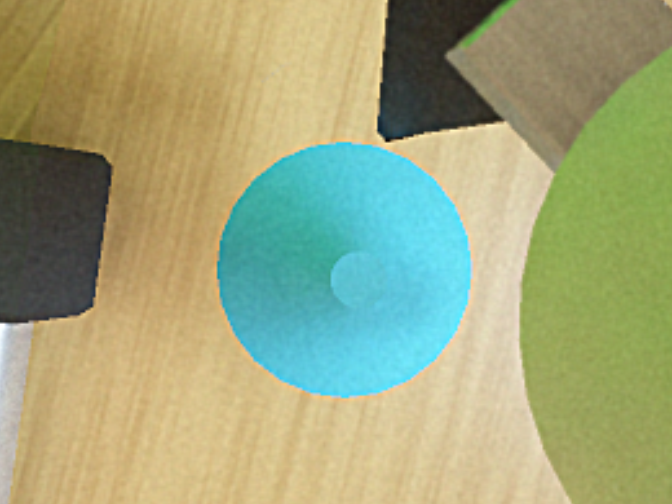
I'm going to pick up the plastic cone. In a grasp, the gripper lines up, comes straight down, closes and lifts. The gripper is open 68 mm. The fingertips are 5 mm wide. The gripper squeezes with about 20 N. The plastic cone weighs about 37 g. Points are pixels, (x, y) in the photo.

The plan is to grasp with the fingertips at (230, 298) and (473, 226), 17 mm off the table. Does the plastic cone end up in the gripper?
No
